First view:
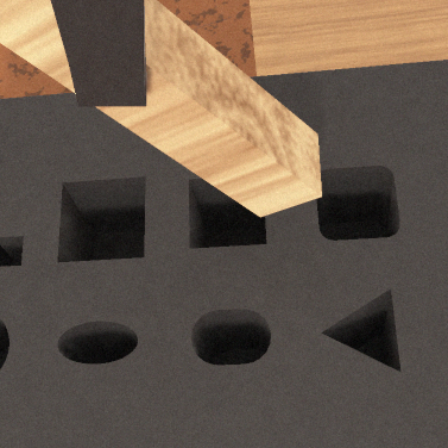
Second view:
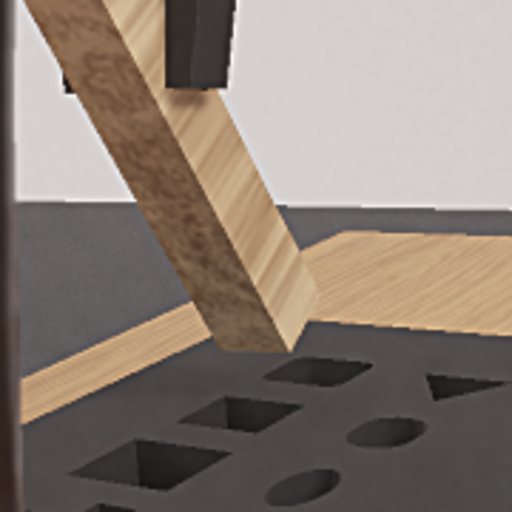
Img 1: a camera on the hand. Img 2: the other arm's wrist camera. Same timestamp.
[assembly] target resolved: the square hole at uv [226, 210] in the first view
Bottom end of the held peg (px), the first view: (289, 175)
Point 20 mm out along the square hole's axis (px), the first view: (216, 172)
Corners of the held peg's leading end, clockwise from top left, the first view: (258, 156), (318, 134), (322, 196), (260, 217)
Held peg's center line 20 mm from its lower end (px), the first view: (234, 134)
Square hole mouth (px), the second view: (240, 413)
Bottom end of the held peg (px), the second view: (270, 323)
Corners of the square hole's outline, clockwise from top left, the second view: (174, 422), (224, 395), (305, 405), (257, 433)
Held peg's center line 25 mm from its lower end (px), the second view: (218, 225)
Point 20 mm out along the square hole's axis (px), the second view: (232, 308)
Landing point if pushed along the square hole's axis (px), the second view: (275, 390)
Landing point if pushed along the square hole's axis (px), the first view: (291, 201)
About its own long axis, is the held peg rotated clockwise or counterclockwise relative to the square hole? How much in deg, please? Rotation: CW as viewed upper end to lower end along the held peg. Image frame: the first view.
0°
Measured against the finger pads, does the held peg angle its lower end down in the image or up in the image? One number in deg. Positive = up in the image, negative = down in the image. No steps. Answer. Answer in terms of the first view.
-3
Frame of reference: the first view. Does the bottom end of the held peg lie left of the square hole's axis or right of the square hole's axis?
Right
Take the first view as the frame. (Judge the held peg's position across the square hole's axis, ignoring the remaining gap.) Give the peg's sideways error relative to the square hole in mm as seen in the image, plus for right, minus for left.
+15.1 mm
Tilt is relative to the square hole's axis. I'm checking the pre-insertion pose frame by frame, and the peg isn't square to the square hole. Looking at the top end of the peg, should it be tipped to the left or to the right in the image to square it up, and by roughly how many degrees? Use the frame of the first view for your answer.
To the right, about 29°
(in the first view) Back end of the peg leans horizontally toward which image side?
Left
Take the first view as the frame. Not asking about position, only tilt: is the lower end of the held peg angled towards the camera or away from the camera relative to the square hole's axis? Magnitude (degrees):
9° towards
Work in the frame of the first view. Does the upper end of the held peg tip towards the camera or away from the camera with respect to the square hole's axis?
Away
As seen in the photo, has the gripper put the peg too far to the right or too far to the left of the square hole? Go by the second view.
It has put it too far to the right.
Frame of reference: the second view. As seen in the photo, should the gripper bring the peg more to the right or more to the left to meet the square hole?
It should bring it more to the left.
